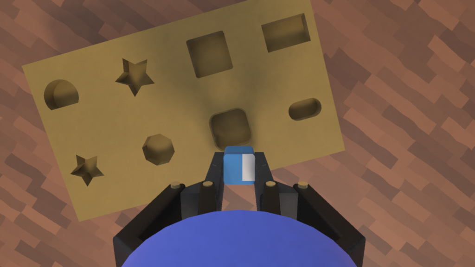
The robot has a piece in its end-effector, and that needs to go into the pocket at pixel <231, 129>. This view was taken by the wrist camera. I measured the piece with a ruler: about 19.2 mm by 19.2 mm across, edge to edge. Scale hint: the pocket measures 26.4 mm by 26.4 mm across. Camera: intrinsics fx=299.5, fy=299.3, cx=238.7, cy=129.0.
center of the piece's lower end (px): (239, 159)
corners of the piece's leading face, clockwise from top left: (225, 145), (253, 145), (253, 173), (225, 173)
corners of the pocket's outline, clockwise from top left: (208, 116), (243, 106), (253, 142), (218, 152)
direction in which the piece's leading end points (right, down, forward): [0.00, -0.13, 0.99]
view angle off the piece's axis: 13.4 degrees
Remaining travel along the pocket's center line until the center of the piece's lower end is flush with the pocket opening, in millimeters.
Can't tell exactly from nearly end-on: probably 8 to 30 mm. A look from the side would help.
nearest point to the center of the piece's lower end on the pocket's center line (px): (230, 131)
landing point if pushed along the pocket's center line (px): (239, 156)
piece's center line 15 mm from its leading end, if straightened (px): (239, 165)
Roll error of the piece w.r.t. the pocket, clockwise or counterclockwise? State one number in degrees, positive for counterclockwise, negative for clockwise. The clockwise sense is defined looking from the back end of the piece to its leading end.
-15.5
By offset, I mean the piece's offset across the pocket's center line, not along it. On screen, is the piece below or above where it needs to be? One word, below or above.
below
